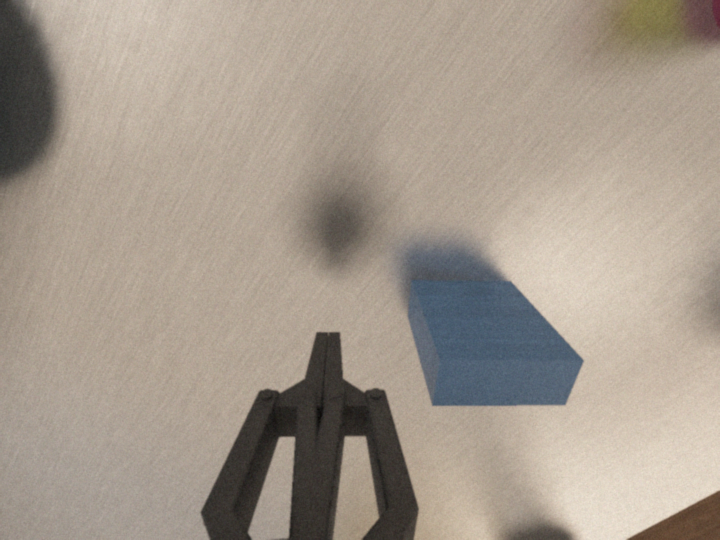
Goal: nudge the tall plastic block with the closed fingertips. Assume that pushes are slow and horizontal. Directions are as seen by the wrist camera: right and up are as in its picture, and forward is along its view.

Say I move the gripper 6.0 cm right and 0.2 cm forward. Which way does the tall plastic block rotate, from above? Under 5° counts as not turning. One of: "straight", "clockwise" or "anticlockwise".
straight

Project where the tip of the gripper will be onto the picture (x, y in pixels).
[449, 345]

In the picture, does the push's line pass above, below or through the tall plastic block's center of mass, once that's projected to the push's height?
Through it

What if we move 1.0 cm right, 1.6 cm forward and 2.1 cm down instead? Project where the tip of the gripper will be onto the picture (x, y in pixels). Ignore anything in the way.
[349, 376]

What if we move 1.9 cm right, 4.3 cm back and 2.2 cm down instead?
[368, 434]
